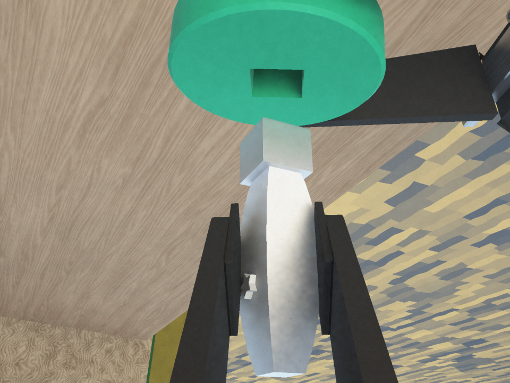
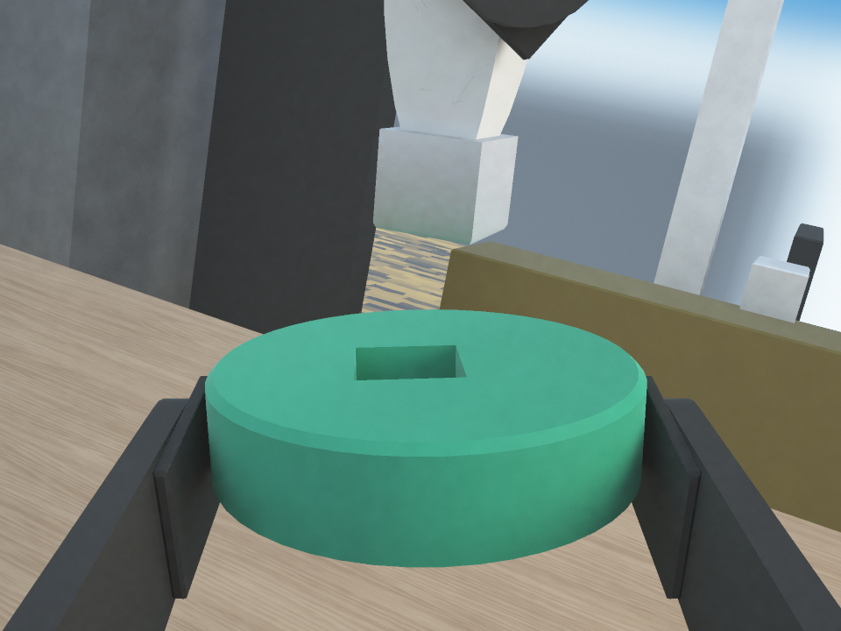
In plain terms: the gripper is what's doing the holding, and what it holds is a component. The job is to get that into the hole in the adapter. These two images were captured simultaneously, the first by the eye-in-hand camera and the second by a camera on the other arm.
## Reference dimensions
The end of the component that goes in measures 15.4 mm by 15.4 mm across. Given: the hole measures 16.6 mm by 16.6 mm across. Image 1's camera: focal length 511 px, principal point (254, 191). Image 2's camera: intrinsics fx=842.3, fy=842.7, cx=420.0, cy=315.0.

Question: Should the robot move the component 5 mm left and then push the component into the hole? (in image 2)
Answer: Not yet. Swing the component's back end 6° left and 3° away from the camera, pivoting on its tip. Turn it 28° counterclockwise, as seen from its back end. Then make that move, and slide it straight in.

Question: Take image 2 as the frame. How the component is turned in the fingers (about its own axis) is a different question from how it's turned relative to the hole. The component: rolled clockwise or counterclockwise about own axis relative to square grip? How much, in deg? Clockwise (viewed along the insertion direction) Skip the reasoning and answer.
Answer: 28° clockwise
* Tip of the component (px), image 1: (274, 135)
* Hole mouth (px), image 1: (277, 84)
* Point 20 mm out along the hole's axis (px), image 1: (274, 140)
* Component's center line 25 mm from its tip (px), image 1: (276, 213)
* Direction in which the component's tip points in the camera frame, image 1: [0.00, -0.90, 0.43]
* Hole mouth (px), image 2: (407, 361)
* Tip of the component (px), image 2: (441, 228)
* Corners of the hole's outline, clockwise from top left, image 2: (355, 347), (455, 345), (466, 377), (353, 380)
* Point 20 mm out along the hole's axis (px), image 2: (406, 234)
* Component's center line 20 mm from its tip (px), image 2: (455, 91)
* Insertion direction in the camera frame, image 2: [0.01, 0.97, 0.25]
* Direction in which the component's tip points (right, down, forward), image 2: [-0.09, 0.95, 0.30]
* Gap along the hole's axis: 21 mm
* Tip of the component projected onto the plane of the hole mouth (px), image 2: (442, 360)
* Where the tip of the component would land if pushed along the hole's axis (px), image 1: (276, 74)

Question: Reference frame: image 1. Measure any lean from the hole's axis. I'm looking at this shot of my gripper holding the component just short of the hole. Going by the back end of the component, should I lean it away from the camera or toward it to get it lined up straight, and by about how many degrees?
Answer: Away from the camera, 5°

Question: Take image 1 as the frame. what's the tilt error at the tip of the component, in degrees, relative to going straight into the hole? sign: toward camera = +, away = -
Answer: -5°
